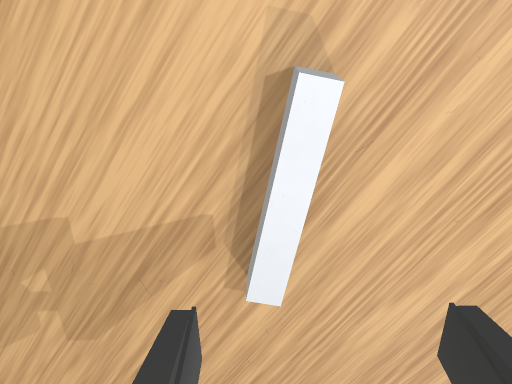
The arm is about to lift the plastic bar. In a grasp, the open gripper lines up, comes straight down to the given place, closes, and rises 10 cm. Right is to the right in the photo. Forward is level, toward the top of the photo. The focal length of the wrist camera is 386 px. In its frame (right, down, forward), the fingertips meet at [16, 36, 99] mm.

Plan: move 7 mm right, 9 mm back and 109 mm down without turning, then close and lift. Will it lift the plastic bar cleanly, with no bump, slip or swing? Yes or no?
Yes
